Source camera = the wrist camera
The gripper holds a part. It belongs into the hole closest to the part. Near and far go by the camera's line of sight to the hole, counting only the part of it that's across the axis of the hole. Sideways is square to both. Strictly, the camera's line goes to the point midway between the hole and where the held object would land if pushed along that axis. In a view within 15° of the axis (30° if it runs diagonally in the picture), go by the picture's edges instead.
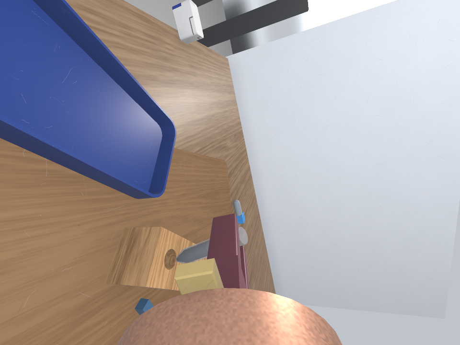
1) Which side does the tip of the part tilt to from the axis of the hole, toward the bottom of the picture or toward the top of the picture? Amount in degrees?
down, 14°
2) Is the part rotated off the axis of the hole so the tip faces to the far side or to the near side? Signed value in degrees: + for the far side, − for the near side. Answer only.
+16
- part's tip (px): (176, 259)
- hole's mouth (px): (170, 259)
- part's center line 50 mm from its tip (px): (222, 242)
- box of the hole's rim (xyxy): [164, 248, 176, 269]
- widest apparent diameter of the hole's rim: 21 px
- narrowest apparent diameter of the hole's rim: 11 px
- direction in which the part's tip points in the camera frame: [-0.79, 0.44, 0.43]
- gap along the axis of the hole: 3.9 mm
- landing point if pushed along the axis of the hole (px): (172, 259)
